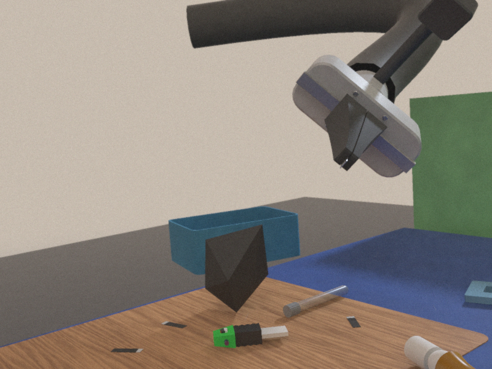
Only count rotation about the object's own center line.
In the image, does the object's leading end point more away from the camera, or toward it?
Toward
